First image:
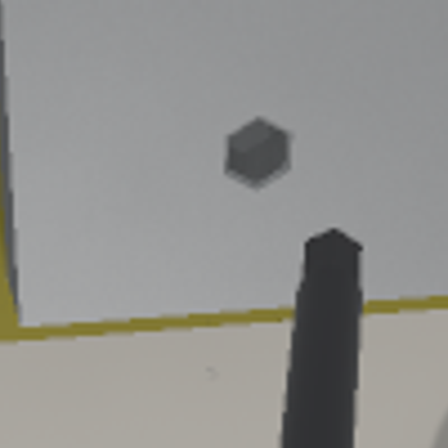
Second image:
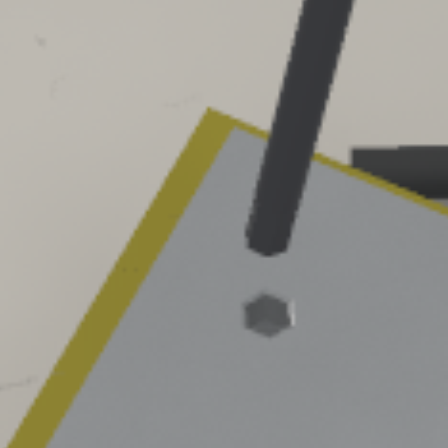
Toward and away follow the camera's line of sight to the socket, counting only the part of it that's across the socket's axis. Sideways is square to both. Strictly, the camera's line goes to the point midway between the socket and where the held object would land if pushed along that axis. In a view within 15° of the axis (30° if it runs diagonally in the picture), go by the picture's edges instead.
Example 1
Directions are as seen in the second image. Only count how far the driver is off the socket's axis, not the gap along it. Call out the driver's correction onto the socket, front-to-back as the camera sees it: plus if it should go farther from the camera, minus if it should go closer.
+2.8 mm
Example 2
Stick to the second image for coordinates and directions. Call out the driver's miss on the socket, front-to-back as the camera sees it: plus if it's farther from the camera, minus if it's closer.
-2.8 mm
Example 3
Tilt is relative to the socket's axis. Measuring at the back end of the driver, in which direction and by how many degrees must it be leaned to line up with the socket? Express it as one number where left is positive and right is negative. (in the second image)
+8°
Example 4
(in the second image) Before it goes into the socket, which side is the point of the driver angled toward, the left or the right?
It's angled toward the left.
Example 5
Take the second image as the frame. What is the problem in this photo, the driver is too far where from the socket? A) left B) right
A
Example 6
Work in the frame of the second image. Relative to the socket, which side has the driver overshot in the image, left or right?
Left
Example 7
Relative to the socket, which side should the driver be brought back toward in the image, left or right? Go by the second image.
Right
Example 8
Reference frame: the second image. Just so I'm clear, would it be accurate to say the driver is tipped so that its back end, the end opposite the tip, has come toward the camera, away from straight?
No
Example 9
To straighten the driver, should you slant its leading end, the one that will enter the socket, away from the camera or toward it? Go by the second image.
away
